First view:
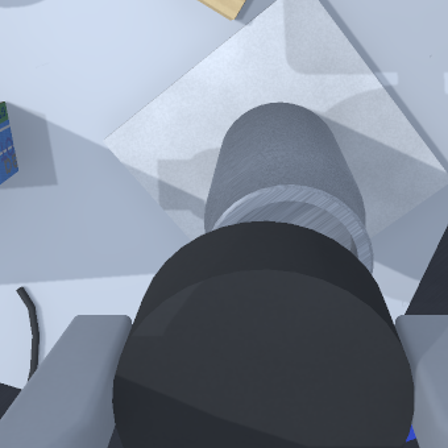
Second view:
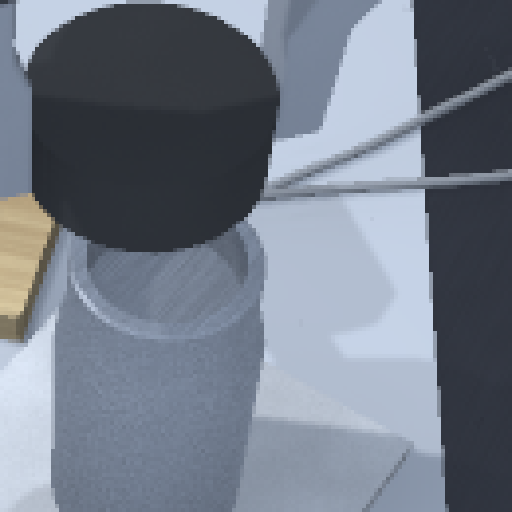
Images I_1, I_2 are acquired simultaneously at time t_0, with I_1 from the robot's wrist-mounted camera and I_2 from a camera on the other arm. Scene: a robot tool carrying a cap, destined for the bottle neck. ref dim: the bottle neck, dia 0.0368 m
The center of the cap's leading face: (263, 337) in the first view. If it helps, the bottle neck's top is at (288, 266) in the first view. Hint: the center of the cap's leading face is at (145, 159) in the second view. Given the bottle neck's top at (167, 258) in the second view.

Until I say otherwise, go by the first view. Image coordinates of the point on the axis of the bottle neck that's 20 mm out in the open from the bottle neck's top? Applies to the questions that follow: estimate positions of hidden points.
(293, 319)

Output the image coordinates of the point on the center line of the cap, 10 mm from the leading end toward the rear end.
(263, 377)

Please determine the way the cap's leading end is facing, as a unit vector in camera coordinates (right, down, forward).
[0.00, -0.25, 0.97]

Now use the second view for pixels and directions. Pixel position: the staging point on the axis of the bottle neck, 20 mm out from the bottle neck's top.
(174, 185)

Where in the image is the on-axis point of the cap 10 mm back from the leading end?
(148, 117)

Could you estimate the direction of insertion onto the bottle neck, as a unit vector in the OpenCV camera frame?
[-0.01, 0.56, 0.83]

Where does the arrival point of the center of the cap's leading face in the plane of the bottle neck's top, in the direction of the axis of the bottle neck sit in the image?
(137, 260)

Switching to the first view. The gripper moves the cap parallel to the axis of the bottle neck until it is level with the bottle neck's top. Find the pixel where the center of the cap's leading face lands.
(263, 261)

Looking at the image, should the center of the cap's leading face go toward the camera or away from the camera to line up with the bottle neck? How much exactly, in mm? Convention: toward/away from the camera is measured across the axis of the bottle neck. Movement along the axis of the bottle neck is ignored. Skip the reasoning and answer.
1.5 mm away

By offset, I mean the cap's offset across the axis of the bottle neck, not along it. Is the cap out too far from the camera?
No

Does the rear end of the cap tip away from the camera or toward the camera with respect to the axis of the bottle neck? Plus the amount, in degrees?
0°

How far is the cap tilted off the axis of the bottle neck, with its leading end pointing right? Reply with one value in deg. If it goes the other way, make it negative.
0

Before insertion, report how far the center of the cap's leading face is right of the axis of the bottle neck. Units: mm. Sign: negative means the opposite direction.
-5.4

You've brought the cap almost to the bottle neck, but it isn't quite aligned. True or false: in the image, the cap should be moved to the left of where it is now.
False
